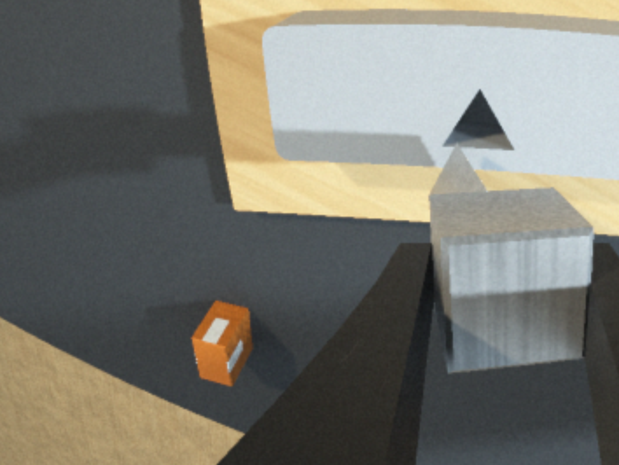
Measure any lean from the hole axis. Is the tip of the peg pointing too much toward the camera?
No
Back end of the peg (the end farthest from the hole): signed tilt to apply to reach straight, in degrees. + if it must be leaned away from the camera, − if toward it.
16°
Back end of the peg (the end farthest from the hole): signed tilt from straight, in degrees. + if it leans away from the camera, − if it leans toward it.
-16°
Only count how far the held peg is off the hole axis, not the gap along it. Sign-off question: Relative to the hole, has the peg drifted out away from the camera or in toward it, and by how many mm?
Out away from the camera, 11.5 mm
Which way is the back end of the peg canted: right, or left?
It's canted right.
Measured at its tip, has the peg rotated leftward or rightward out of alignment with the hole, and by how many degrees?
Leftward, 11°
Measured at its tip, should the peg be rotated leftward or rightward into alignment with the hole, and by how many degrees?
Rightward, 11°
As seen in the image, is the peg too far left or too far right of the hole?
Too far left
